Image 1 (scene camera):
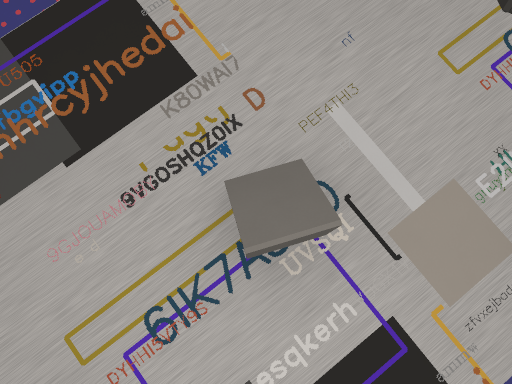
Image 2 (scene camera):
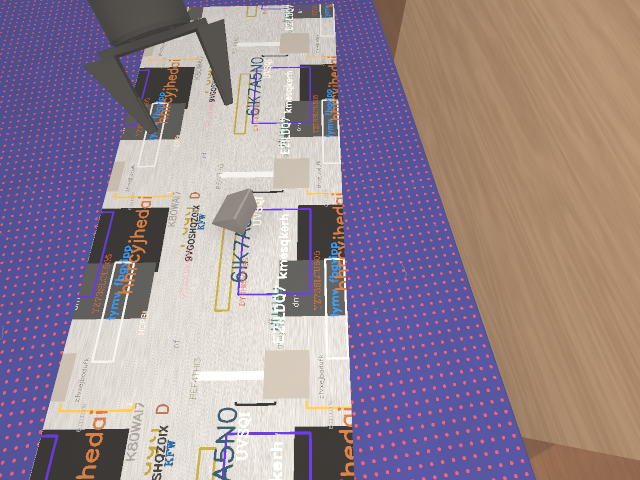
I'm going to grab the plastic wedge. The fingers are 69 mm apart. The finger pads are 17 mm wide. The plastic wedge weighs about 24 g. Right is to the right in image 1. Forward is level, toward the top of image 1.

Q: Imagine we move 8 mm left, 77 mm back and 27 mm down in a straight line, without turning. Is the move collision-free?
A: Yes
